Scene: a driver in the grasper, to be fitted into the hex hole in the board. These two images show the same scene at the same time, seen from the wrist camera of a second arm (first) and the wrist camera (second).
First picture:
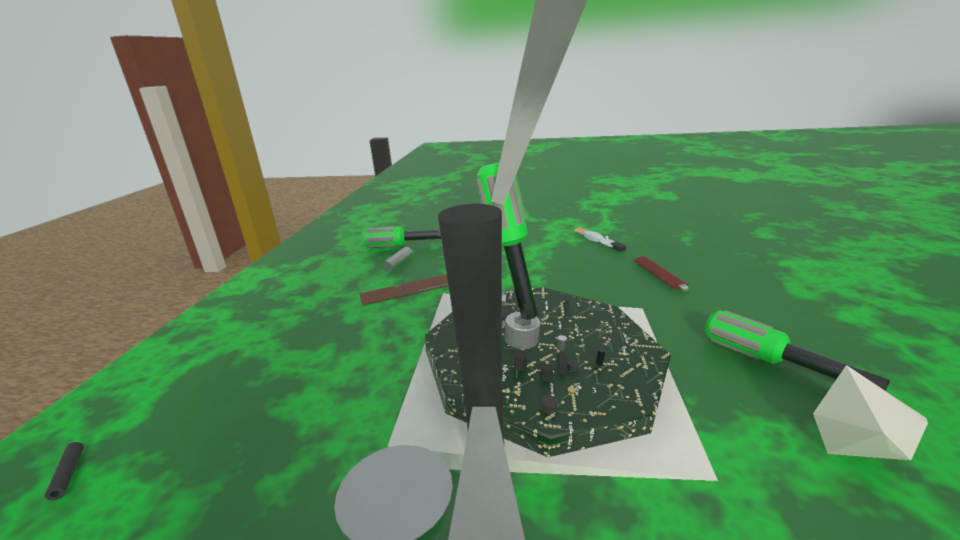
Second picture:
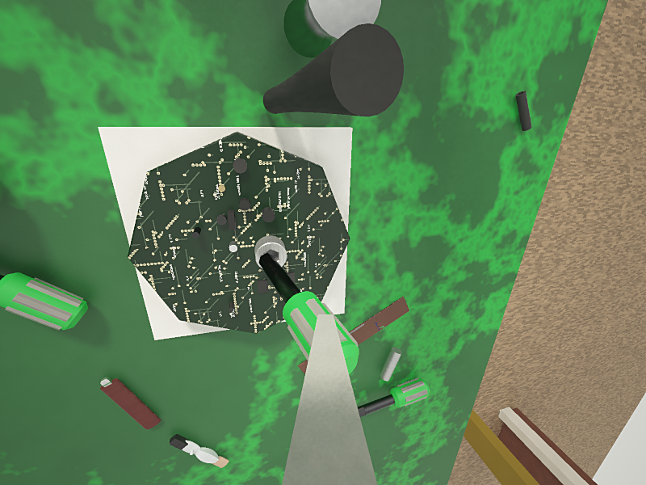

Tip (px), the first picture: (529, 317)
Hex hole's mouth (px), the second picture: (271, 257)
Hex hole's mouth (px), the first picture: (522, 320)
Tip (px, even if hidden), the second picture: (265, 259)
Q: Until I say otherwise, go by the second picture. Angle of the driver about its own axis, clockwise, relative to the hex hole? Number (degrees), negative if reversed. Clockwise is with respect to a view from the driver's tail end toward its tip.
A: +17
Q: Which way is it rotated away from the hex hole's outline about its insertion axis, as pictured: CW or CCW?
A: CW
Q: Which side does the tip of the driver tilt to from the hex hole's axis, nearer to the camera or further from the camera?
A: Nearer
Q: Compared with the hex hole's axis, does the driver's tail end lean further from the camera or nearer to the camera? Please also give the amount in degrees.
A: Further, 10°
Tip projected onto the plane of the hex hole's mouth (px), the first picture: (529, 321)
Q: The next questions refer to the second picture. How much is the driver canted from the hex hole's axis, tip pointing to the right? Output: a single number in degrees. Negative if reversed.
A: -16
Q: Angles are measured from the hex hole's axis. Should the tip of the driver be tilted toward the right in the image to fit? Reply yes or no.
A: yes
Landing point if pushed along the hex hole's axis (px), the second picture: (265, 257)
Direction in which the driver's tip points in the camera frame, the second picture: [-0.50, -0.46, 0.73]
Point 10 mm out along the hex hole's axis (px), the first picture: (524, 304)
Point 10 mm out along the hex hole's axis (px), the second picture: (272, 264)
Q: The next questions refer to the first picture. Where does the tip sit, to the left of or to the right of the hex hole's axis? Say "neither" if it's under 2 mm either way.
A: Right
